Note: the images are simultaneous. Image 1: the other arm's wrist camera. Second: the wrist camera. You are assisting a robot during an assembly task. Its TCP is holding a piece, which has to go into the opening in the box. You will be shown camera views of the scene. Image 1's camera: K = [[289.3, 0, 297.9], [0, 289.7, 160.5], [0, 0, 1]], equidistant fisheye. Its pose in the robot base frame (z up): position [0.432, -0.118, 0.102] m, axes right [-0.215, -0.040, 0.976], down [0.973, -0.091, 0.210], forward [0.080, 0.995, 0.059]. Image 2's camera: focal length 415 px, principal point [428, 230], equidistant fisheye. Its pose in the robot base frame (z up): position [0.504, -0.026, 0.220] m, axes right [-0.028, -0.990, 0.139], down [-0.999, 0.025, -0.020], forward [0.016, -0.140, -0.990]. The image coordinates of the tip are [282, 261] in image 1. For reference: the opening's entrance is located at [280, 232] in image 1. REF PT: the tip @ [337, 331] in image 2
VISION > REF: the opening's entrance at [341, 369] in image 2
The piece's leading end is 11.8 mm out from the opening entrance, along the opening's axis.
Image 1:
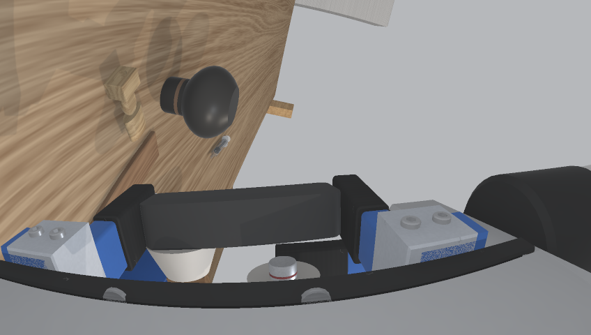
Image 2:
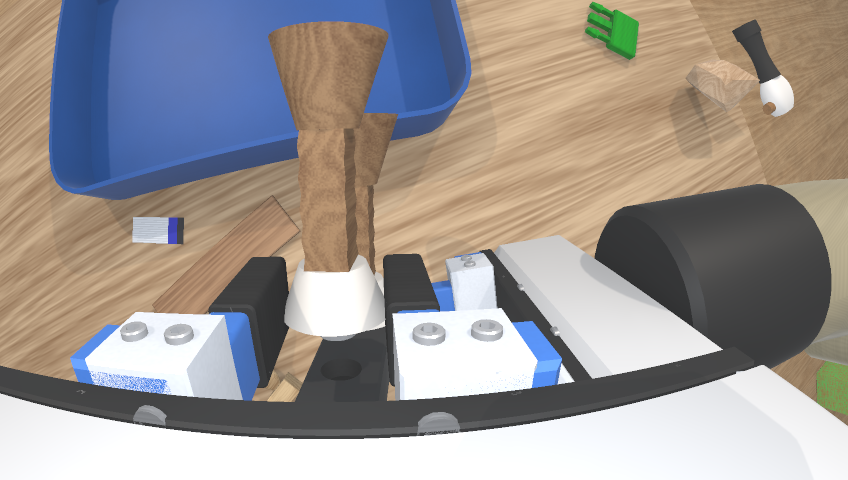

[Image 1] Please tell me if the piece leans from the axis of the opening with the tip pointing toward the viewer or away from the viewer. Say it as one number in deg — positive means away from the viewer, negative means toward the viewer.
0
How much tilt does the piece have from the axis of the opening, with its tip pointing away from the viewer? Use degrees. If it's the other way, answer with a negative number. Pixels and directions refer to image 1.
0
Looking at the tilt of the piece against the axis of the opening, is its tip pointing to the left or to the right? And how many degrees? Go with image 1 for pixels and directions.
0°
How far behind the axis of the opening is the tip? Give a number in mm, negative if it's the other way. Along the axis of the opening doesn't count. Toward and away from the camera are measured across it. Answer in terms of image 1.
0
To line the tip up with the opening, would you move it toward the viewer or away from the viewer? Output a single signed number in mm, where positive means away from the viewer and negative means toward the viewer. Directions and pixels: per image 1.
0
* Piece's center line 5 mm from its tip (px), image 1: [283, 272]
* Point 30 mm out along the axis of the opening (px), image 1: [286, 300]
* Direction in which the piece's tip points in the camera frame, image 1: [-0.04, -0.99, -0.09]
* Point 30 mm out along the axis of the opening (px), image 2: [332, 268]
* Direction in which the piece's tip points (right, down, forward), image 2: [-0.01, 0.97, 0.24]
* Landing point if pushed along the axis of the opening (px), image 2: [341, 368]
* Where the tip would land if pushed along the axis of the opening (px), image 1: [280, 232]
